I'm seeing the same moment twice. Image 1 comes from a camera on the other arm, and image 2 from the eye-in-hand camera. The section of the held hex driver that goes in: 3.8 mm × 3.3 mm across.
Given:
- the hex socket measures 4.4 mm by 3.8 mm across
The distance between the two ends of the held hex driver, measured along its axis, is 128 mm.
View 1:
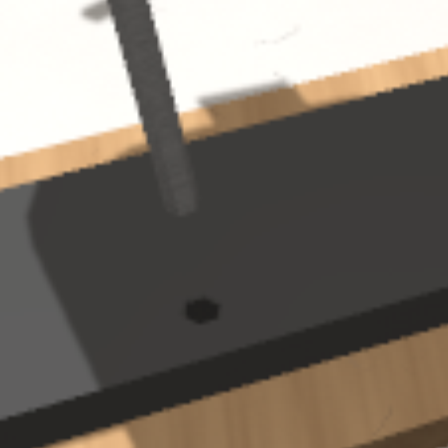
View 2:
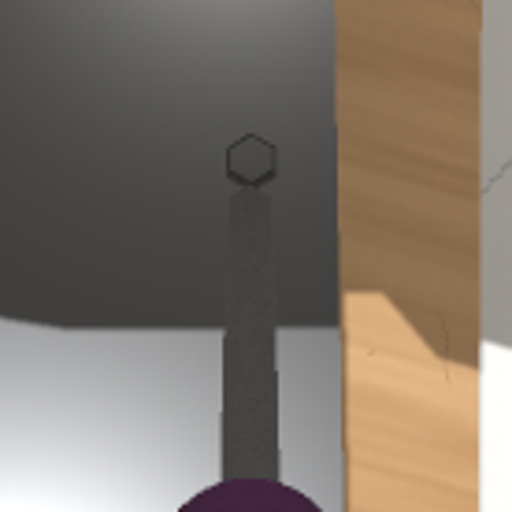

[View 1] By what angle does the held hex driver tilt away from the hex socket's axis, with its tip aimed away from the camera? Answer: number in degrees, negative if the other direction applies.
3

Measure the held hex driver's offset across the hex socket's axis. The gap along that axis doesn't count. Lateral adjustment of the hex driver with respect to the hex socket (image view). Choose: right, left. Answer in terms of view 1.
Right

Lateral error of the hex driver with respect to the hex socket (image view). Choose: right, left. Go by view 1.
Left

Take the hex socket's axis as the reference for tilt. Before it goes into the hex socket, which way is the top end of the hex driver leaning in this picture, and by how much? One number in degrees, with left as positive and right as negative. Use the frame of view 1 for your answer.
10°

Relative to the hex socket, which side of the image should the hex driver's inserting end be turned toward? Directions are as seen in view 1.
Left
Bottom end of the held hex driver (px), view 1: [183, 205]
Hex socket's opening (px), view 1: [201, 308]
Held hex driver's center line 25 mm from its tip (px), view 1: [132, 18]
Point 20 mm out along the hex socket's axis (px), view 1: [198, 167]
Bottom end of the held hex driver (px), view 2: [250, 207]
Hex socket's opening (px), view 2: [251, 162]
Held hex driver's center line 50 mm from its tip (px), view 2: [249, 456]
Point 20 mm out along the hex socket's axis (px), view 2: [253, 193]
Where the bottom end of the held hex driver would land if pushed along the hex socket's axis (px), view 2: [248, 183]
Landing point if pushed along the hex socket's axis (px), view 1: [185, 311]
